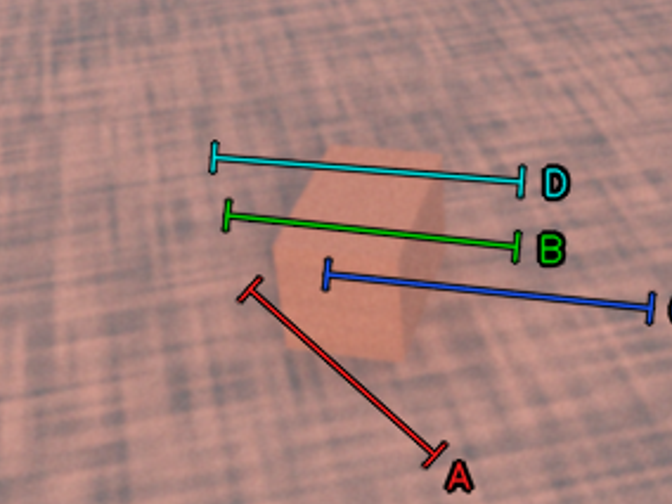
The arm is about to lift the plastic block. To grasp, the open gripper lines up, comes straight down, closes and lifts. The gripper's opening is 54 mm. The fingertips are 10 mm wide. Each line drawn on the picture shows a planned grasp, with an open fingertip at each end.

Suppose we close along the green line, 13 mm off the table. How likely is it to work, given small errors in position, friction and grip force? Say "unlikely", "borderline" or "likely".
likely
